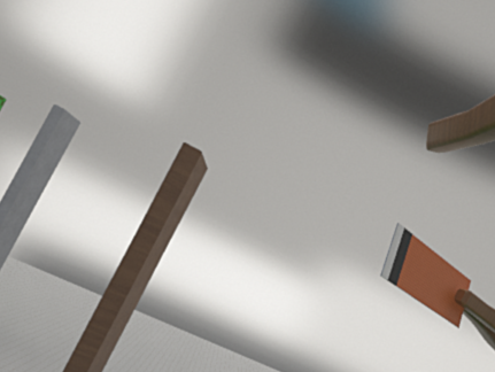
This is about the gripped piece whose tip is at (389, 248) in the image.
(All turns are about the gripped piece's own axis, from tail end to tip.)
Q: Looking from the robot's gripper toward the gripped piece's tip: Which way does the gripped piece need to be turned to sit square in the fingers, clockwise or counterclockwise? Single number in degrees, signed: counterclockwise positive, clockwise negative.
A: 17

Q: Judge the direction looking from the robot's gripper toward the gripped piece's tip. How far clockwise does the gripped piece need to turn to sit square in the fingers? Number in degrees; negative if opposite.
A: -17
